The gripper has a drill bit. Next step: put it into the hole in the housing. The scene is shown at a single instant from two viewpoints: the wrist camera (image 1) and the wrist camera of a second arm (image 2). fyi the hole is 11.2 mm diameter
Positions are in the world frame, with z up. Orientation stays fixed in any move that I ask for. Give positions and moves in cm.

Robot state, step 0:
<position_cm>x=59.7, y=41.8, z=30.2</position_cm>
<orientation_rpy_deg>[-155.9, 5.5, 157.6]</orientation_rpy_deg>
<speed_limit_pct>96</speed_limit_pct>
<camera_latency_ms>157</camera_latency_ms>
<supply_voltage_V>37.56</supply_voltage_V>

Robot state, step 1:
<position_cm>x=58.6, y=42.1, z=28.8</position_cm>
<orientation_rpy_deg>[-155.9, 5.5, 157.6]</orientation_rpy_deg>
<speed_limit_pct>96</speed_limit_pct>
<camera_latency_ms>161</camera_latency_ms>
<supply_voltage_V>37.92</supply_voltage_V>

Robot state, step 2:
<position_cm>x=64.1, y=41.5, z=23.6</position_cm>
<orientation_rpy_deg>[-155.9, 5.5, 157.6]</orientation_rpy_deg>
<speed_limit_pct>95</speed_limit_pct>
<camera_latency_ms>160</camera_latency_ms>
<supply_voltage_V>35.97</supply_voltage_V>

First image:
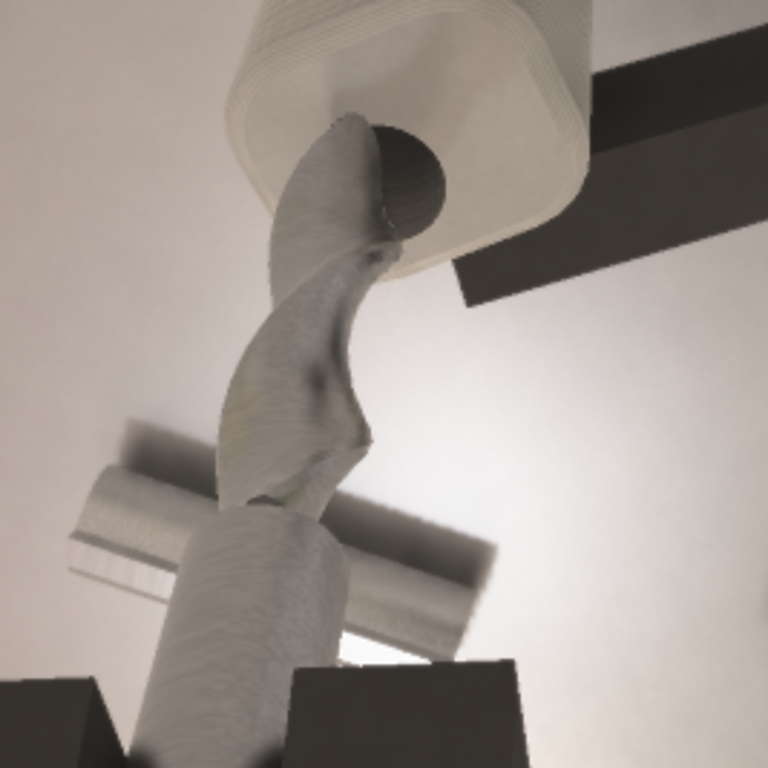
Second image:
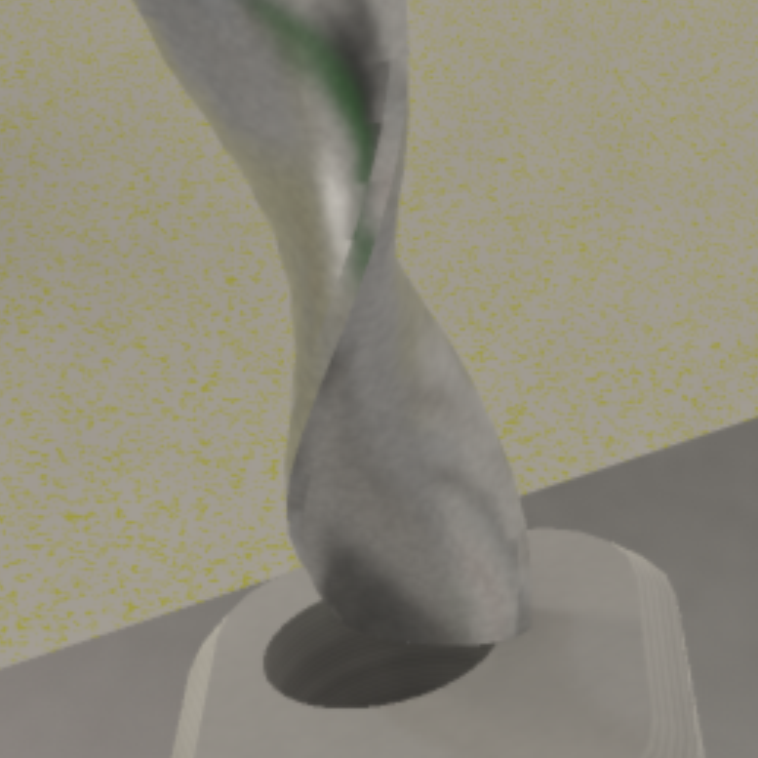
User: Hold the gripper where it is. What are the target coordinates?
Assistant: x=64.1, y=41.5, z=23.6
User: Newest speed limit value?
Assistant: 95%
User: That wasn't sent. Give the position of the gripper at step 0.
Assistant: x=59.7, y=41.8, z=30.2
